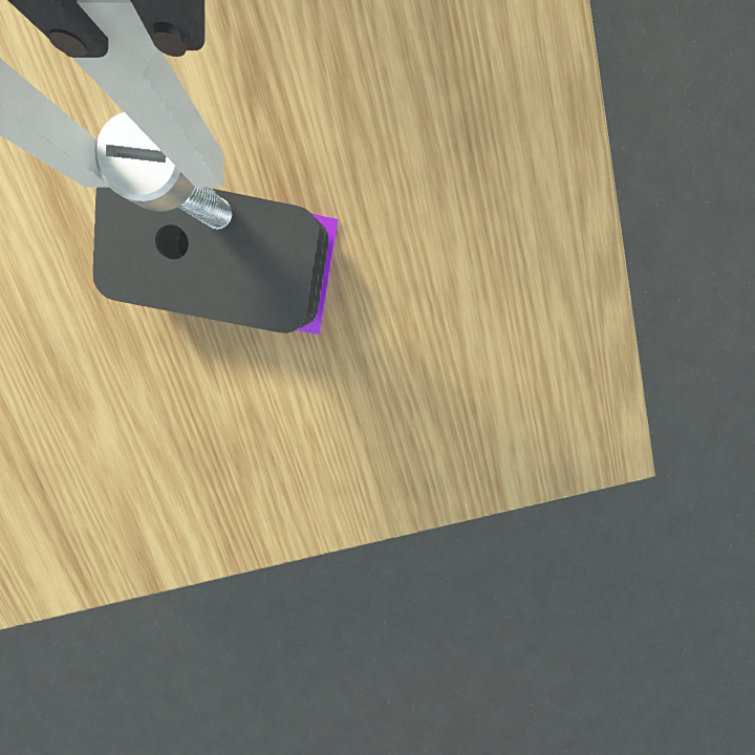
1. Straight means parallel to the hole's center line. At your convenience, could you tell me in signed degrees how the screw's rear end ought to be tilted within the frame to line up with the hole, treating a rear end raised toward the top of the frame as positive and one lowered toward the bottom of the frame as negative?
-6°

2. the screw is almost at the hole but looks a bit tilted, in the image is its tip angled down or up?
its tip is angled down.

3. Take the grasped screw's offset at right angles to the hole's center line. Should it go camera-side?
No.

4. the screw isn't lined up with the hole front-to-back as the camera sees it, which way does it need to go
back, away from the camera

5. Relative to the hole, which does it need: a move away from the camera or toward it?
away

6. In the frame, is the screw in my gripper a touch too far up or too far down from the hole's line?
up

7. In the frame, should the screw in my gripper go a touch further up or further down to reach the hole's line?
down
